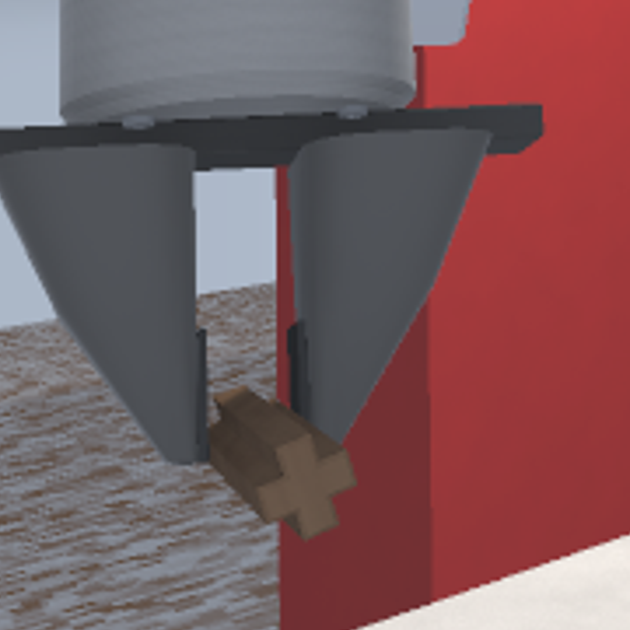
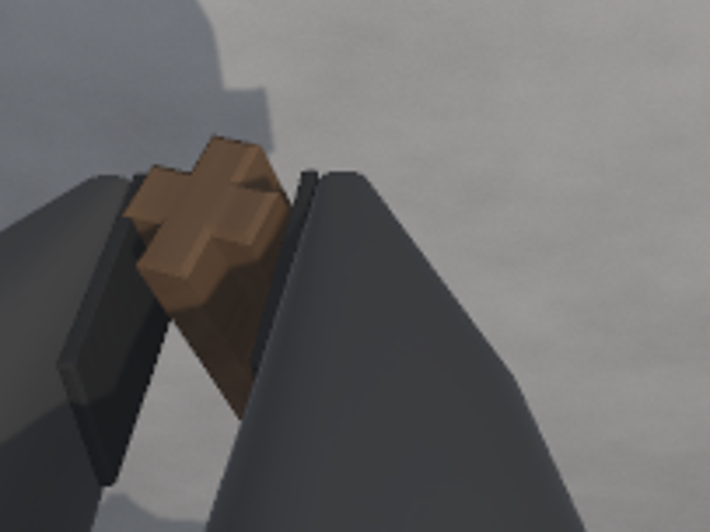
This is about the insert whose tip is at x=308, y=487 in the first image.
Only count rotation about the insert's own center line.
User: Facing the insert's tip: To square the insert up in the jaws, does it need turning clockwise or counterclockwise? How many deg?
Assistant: 17° clockwise

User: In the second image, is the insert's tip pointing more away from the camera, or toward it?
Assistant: Away

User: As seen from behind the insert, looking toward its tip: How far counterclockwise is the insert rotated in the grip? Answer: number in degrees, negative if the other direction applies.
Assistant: -17

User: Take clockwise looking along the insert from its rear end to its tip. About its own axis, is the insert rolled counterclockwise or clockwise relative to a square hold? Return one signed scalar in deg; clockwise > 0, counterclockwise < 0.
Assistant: 17

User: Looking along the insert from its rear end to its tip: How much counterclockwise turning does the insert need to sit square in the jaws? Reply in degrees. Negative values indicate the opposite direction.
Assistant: 17
